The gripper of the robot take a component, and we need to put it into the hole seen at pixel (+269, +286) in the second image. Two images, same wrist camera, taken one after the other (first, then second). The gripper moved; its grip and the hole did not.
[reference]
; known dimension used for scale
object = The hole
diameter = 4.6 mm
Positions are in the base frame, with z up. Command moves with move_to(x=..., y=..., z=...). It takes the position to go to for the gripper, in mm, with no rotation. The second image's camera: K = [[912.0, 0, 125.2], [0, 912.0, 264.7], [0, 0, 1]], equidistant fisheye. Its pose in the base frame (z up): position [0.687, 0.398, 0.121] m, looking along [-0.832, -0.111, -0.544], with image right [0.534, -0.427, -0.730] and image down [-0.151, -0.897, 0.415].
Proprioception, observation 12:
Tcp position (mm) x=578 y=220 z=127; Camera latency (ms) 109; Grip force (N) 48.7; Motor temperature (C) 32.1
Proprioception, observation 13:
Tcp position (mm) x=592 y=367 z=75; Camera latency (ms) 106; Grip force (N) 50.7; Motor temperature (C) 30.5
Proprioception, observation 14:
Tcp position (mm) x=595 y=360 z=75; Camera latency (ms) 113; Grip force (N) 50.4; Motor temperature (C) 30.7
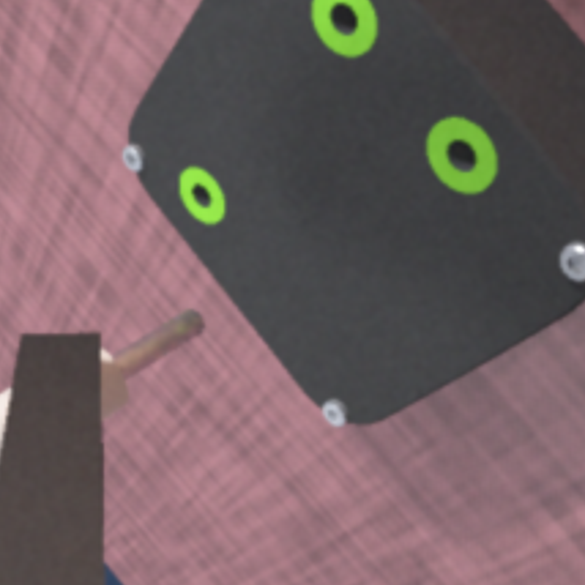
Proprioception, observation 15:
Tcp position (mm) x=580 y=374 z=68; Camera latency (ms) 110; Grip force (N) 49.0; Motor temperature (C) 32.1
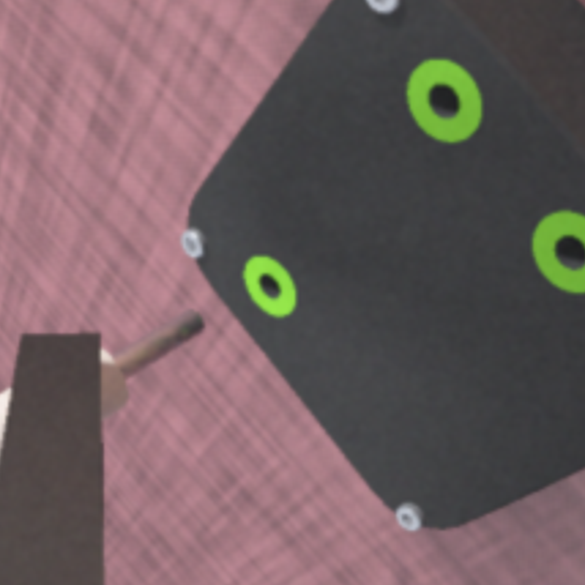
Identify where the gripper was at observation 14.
x=595 y=360 z=75

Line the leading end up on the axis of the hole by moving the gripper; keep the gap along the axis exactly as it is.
move_to(x=578, y=372, z=68)

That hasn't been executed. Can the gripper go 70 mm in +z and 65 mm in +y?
move_to(x=580, y=439, z=138)
